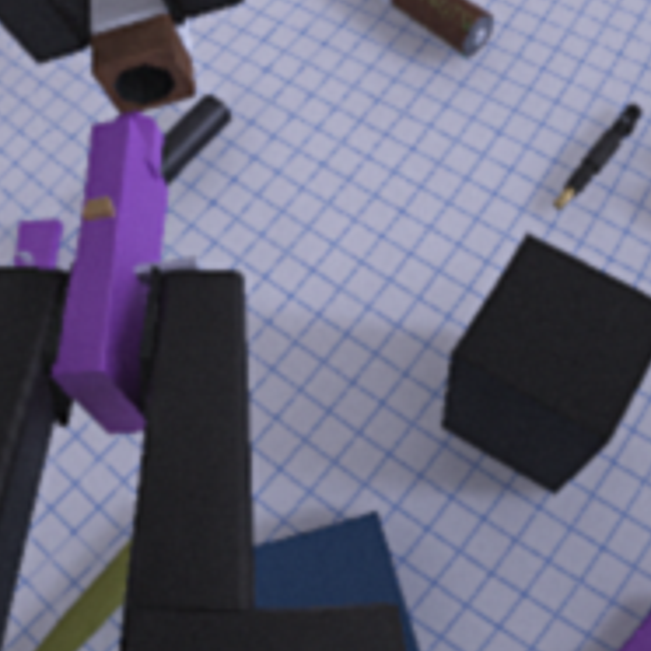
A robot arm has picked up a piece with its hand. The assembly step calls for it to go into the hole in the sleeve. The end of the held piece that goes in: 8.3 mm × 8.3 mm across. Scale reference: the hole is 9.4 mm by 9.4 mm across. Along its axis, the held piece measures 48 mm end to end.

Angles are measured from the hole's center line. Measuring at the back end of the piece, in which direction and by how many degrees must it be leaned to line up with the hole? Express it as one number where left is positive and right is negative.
-7°
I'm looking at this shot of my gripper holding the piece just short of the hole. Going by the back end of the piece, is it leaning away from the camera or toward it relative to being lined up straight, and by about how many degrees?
Toward the camera, 9°
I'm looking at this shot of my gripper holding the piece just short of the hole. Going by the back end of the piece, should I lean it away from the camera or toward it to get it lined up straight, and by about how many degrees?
Away from the camera, 9°
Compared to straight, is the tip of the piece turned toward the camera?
No
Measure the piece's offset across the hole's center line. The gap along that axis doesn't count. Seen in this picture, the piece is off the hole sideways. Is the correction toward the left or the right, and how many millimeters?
Toward the right, 2 mm
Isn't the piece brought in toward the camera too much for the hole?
No
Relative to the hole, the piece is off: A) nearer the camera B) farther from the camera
B
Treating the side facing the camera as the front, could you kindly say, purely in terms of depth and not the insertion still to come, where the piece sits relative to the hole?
Behind it
